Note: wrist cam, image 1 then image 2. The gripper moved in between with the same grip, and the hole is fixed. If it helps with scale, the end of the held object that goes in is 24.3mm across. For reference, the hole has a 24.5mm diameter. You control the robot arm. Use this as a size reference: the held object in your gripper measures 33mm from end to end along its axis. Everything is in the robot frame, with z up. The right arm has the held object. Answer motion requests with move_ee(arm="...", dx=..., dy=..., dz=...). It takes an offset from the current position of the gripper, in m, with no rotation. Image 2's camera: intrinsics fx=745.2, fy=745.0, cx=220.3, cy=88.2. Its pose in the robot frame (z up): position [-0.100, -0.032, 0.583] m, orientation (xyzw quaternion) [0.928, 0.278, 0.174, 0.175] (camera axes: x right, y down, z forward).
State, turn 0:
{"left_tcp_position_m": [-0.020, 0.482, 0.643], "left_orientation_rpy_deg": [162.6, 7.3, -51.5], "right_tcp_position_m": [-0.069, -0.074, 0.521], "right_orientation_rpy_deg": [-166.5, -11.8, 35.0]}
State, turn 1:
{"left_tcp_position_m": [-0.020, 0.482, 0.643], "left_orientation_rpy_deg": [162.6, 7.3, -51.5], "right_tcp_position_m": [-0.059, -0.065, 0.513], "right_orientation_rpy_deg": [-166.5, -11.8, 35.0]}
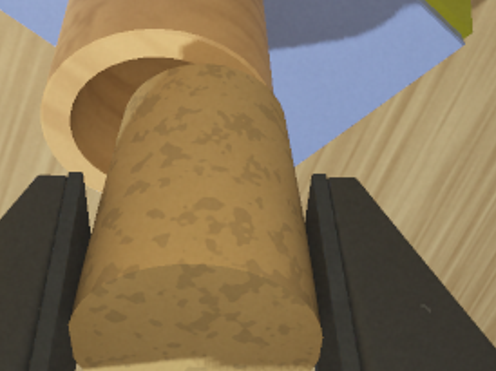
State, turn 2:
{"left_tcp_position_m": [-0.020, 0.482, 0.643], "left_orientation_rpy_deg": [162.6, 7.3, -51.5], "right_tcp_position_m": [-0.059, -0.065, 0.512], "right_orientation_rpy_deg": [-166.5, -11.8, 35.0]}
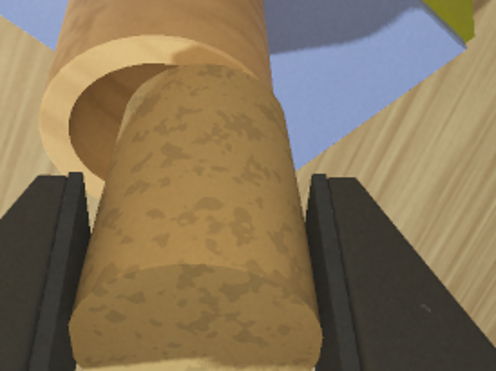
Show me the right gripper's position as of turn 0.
[-0.069, -0.074, 0.521]
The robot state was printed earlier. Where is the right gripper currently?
[-0.059, -0.065, 0.512]
